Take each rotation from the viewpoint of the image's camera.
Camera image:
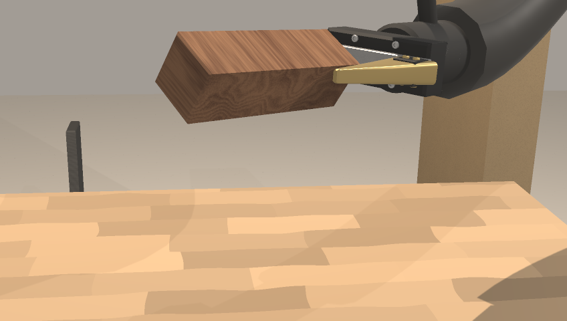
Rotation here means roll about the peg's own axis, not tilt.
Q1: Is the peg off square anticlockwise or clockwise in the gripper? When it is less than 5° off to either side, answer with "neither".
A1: Clockwise
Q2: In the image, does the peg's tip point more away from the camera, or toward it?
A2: Toward
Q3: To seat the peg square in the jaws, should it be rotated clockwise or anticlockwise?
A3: Anticlockwise
